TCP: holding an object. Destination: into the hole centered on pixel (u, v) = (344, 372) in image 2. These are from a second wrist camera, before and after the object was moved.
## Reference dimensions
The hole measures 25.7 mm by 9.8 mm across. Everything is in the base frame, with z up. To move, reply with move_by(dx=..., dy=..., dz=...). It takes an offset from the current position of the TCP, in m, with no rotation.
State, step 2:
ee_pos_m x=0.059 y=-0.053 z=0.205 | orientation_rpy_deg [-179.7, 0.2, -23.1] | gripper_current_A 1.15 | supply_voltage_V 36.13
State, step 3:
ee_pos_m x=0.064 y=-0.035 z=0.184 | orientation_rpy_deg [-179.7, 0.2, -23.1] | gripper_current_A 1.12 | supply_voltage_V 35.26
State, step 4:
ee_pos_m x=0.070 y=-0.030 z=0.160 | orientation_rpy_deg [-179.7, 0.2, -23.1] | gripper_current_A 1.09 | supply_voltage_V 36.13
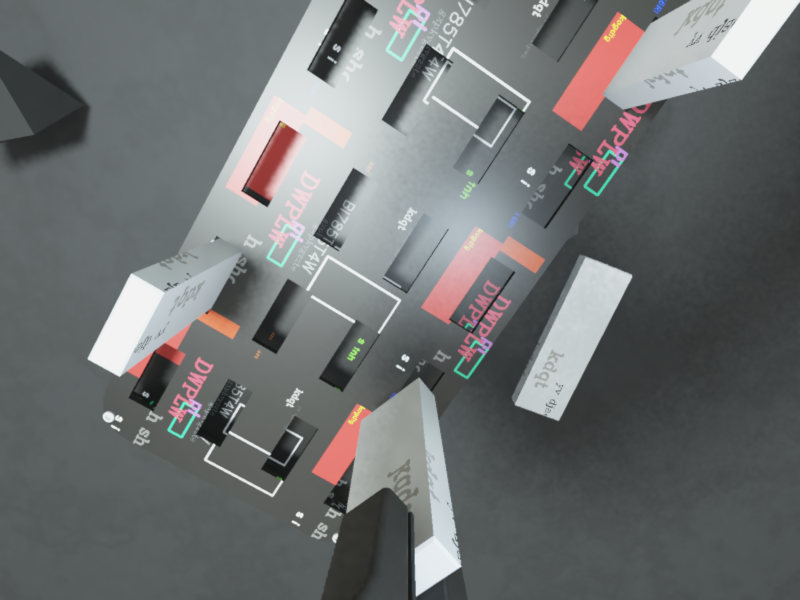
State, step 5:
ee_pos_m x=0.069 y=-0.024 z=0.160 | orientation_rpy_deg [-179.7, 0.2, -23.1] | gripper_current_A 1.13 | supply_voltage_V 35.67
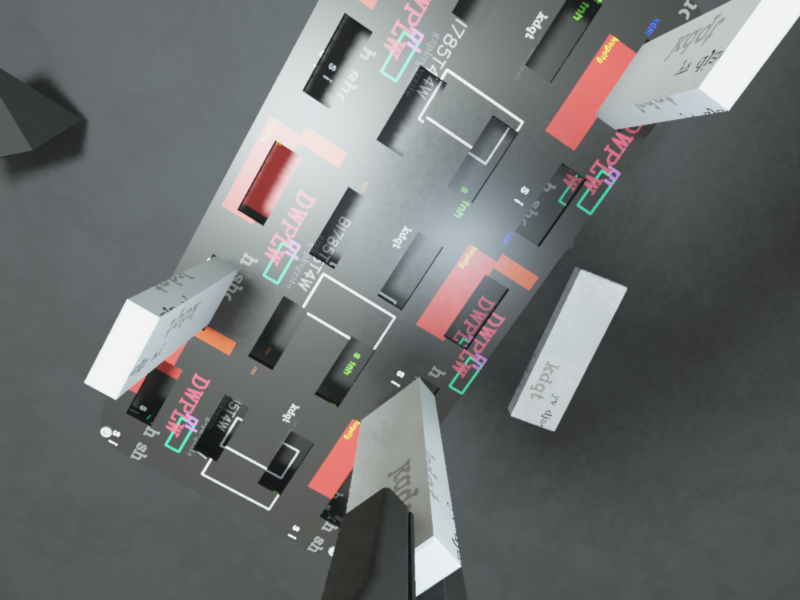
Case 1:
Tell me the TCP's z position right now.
0.160
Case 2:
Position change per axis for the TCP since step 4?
x=-0.001 y=0.006 z=0.000
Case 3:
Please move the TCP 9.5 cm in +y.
move_by(dx=0.000, dy=0.095, dz=0.000)
